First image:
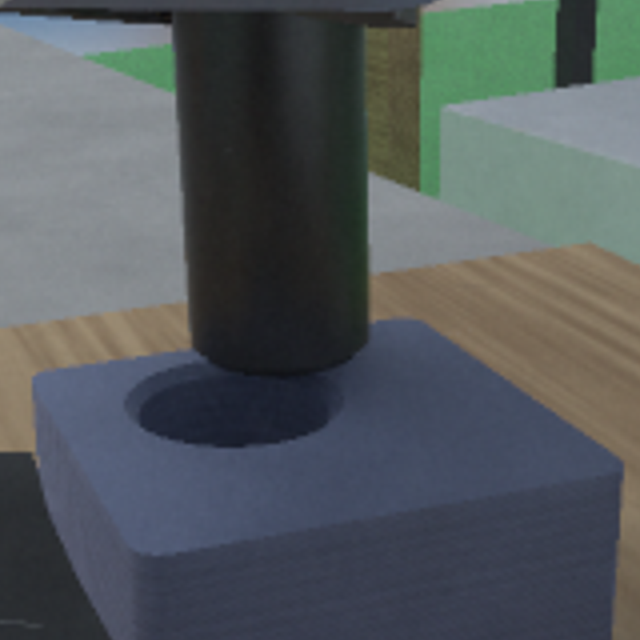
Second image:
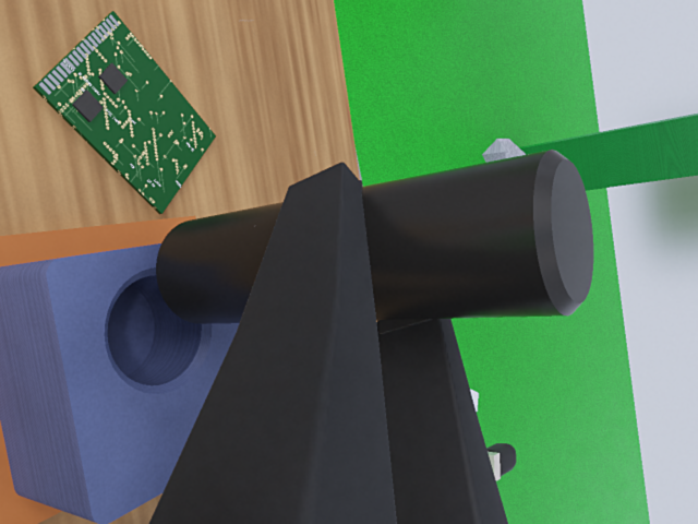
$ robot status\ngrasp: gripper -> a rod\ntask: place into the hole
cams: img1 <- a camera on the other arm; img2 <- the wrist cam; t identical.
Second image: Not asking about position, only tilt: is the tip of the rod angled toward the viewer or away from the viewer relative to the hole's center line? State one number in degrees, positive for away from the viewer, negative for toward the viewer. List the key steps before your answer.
If it were straight, the rod would be seen about 39° from end-on
It's seen about 38° from end-on
Its rear end leans 39 - 38 = 1° toward the viewer, so its tip points away from the viewer
So: 1
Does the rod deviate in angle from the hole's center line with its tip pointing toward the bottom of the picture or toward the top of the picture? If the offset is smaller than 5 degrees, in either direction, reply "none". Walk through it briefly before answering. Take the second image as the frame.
Tip at (196, 272)
50 mm back along its center line: (344, 256)
If it were straight, that would be at (346, 257)
The difference has a component of 1.7 px toward the top of the picture
At about 4.61 px/mm, that's 1.7 / 4.61 = 0.4 mm
Its rear end leans asin(0.4 / 50) = 0° that way
So: none
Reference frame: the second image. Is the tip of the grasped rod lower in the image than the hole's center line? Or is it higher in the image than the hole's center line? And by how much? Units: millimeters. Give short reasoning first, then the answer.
Tip at (196, 272), hole at (162, 329)
Gap along the axis ≈ 1.6 mm
Pushed straight in, it lands at (192, 272)
Its miss has a component of 55.9 px toward the top of the picture
Scale that way ≈ 3.82 px/mm
Offset = 55.9 / 3.82 = 14.6 mm
So: higher, 14.6 mm
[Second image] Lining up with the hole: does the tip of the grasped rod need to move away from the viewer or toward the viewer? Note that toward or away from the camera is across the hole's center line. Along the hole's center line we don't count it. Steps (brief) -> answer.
The second image: tip at (196, 272), hole at (162, 329)
The first image: tip at (279, 348), hole at (233, 400)
Let g be the gap along the axis, d the offset away from the second image's camera, and s the offset downward in the second image
s ≈ -14.6 mm
In the second image it looks 8.1 mm out along the axis: 0.59 g + 0.81 d + 0.07 s = 8.1
In the first image it looks 8.0 mm out along the axis: 0.92 g + 0.07 d - 0.39 s = 8.0
Solving: g = 1.7 mm, d = 10.0 mm
So: toward
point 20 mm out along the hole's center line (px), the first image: (229, 270)
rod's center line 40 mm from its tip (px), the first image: (270, 94)
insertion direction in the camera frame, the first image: [0.06, 0.95, 0.32]
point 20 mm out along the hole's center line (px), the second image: (215, 329)
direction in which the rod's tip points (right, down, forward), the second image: [-0.80, 0.08, 0.60]
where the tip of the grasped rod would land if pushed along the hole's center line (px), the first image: (279, 357)
